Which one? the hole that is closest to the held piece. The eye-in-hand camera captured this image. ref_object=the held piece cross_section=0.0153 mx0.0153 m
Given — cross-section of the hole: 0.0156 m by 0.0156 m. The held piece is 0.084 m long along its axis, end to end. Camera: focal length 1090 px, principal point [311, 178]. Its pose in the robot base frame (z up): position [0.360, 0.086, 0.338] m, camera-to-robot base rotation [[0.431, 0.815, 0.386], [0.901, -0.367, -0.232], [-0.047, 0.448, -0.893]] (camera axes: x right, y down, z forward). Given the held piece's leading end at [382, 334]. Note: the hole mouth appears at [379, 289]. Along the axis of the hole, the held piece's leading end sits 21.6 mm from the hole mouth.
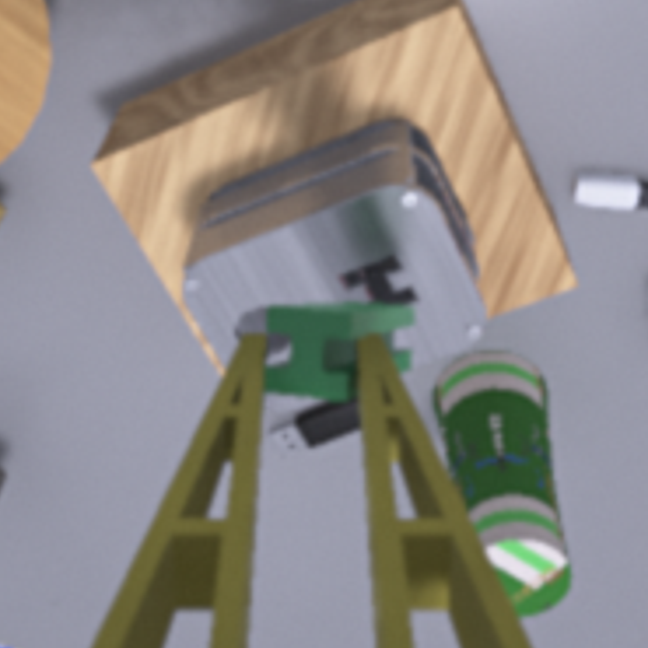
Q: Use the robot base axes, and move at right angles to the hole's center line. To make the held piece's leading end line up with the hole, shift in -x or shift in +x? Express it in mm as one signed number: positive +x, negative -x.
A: 0

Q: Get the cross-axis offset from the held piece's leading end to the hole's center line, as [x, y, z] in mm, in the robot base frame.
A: [0.1, -0.8, 0.0]

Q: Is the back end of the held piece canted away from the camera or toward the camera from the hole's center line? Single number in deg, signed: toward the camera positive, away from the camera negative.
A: 32.7

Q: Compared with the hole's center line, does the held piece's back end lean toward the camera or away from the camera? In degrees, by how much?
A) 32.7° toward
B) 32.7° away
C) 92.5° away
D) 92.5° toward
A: A

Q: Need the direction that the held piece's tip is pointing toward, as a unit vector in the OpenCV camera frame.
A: [0.22, 0.10, 0.97]

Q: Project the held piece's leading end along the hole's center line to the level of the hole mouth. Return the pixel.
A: [382, 288]

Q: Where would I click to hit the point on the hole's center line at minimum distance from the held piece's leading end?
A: [380, 336]

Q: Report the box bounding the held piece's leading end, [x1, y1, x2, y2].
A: [351, 301, 415, 368]

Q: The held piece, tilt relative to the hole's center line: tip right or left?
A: right

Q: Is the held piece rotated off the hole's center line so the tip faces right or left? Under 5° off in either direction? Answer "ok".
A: right

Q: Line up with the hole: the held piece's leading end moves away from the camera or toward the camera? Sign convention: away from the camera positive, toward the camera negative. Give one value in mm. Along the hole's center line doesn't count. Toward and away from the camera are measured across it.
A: 0

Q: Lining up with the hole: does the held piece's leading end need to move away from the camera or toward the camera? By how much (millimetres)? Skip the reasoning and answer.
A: 0 mm

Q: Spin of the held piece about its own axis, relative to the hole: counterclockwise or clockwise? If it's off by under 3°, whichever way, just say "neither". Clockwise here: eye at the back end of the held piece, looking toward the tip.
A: clockwise

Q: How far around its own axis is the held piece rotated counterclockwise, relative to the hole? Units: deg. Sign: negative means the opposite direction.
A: -25.4

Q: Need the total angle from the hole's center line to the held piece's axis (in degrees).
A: 33.8

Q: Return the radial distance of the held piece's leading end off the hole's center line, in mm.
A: 1
